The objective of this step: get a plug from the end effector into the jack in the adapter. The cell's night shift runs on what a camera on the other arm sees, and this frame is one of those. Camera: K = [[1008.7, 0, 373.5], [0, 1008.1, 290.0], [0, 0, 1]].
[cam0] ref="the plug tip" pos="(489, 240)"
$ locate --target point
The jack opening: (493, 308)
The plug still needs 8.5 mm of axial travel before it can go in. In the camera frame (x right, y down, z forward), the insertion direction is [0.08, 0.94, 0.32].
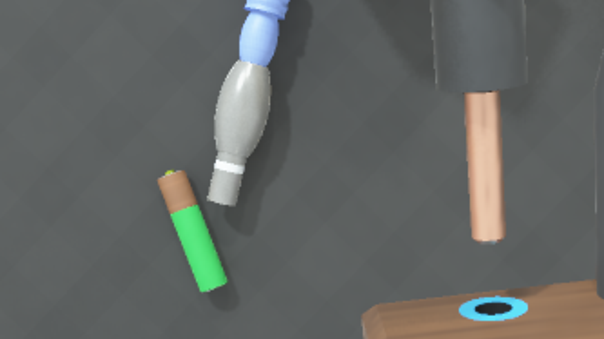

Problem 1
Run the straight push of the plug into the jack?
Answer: Yes. It's lined up and straight, so push it straight in.

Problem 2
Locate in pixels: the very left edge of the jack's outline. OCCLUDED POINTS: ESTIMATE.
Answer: (473, 309)

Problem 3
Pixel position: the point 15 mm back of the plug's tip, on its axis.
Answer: (482, 112)

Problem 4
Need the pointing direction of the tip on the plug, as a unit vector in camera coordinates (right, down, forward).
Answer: [0.08, 0.94, 0.32]

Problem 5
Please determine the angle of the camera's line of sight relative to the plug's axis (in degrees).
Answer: 74

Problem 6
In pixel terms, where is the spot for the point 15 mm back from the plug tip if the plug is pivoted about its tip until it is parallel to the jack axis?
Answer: (482, 112)

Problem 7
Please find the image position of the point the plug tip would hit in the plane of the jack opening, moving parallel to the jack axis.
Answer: (492, 309)

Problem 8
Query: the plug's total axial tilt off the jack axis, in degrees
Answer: 0
